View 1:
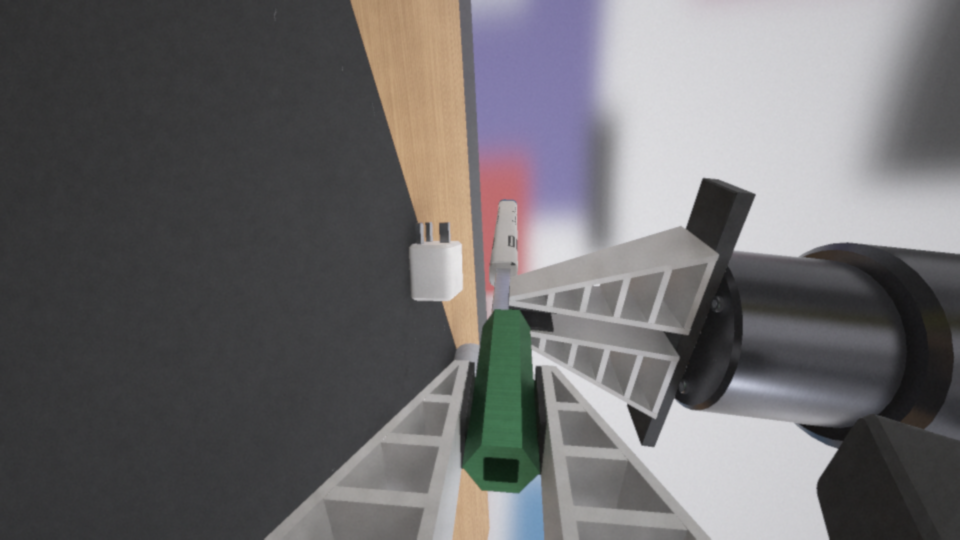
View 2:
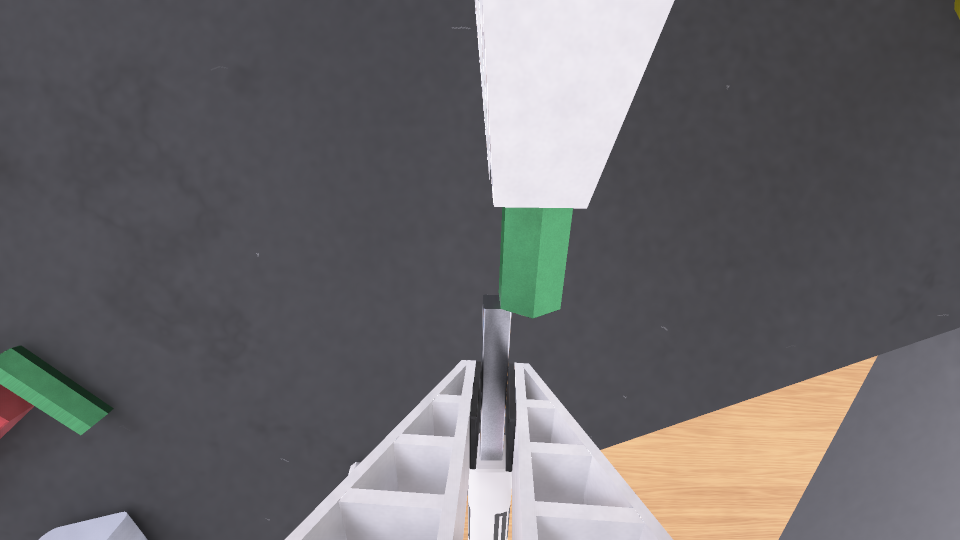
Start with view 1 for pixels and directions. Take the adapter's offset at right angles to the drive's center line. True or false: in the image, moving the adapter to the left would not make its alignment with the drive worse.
True
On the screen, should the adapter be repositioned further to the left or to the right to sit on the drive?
It should be repositioned further to the left.
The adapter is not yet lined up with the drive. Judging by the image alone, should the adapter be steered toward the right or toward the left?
Toward the left
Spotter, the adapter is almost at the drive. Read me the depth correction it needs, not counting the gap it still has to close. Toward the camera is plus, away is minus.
-6.8 mm
